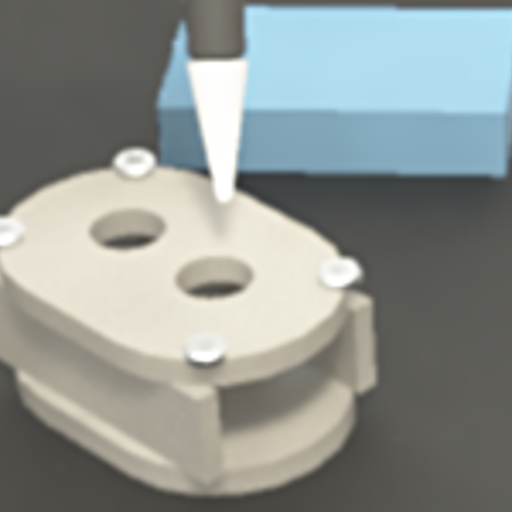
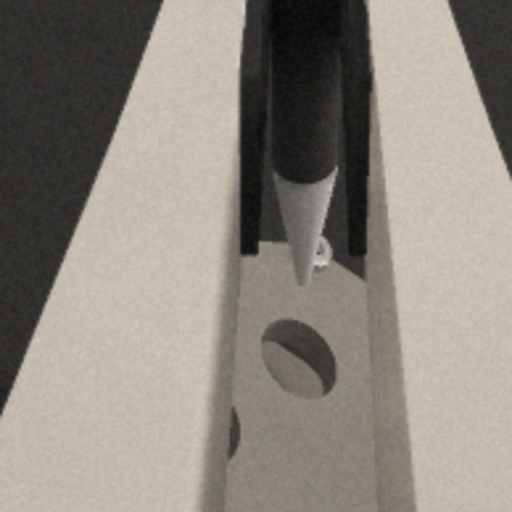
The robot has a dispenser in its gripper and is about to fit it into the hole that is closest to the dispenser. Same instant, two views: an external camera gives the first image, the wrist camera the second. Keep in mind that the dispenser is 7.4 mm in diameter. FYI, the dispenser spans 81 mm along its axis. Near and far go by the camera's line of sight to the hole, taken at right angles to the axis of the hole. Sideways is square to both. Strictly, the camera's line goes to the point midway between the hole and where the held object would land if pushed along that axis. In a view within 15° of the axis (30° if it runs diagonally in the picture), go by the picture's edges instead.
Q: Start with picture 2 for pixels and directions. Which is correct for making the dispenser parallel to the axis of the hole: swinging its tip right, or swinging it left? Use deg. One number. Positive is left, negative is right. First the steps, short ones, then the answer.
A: Tip at [303, 280]
30 mm back along its center line: [305, 66]
If it were straight, that would be at [418, 87]
The difference has a component of 106.0 px left
At about 9.31 px/mm, that's 106.0 / 9.31 = 11.4 mm
Its back end leans asin(11.4 / 30) = 22° that way, so its tip points right
Answer: +22

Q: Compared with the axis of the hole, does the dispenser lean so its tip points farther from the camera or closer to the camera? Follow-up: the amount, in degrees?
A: Farther, 11 deg

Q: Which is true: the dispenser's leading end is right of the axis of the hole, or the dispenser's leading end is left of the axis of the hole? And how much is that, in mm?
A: Left, 4.1 mm

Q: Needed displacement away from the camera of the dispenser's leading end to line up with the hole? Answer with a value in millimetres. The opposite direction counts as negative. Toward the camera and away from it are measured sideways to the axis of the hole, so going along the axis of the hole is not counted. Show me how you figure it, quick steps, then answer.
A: Picture 2: tip at [303, 280], hole at [299, 357]
Picture 1: tip at [224, 198], hole at [214, 277]
Let g be the gap along the axis, d the offset away from picture 2's camera, and s the offset to the right in picture 2
s ≈ -4.1 mm
In picture 2 it looks 6.5 mm out along the axis: 0.72 g + 0.69 d + 0.01 s = 6.5
In picture 1 it looks 9.5 mm out along the axis: 0.84 g - 0.27 d - 0.46 s = 9.5
Solving: g = 9.1 mm, d = 0.0 mm
Answer: 0.0

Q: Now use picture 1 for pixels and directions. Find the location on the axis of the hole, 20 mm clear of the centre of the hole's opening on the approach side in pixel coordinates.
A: [200, 135]

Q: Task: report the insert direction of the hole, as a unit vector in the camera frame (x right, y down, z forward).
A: [0.04, 0.71, 0.71]

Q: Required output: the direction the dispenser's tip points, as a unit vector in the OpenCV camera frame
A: [0.03, 0.94, 0.34]

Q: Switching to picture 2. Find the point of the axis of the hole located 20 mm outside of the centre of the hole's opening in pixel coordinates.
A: [373, 236]

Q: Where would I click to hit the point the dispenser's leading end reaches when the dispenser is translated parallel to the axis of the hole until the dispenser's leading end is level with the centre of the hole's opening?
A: [271, 334]

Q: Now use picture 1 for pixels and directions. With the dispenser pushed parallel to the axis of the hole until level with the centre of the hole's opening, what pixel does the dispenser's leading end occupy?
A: [230, 260]

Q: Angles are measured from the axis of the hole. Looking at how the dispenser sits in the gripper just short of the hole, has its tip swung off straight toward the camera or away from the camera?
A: Its tip has swung 25° toward the camera.

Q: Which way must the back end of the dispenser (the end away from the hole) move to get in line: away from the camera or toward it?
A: Toward it
